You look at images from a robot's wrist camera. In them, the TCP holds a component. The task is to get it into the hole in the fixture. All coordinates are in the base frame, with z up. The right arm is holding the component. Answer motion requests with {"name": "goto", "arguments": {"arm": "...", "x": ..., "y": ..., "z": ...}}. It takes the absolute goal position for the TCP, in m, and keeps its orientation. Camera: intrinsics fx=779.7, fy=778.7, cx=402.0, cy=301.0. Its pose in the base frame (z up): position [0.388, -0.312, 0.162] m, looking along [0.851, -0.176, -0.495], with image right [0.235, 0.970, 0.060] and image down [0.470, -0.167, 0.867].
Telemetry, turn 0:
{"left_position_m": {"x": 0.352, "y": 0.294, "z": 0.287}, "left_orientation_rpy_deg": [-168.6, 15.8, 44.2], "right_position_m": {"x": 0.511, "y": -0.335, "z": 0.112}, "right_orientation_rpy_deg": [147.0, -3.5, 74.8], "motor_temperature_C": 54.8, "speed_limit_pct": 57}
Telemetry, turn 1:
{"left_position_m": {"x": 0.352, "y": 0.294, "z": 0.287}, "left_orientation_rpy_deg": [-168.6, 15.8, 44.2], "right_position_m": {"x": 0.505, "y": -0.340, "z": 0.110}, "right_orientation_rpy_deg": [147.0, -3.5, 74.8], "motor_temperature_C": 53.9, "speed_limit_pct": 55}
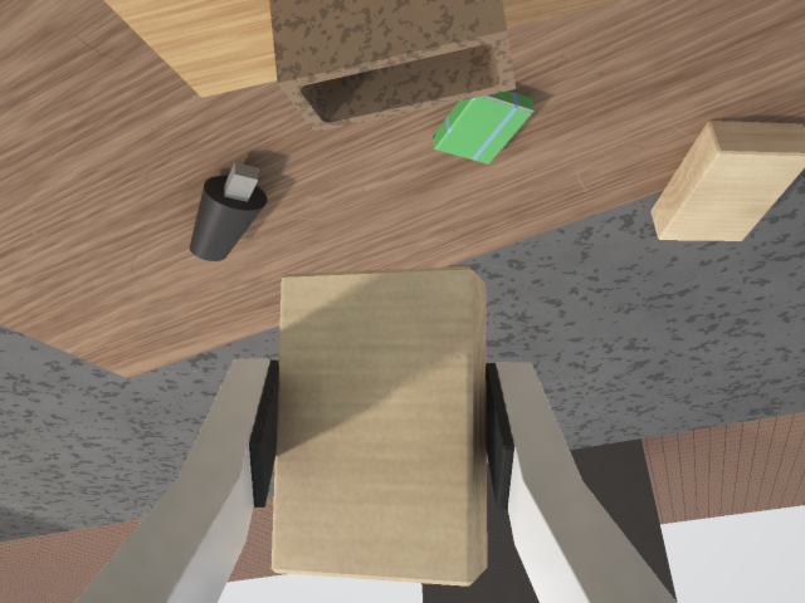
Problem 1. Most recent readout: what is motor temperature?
53.9 C

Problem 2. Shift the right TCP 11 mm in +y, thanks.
{"name": "goto", "arguments": {"arm": "right", "x": 0.505, "y": -0.329, "z": 0.110}}

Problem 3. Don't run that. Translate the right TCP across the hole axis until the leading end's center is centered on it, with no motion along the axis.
{"name": "goto", "arguments": {"arm": "right", "x": 0.505, "y": -0.333, "z": 0.110}}
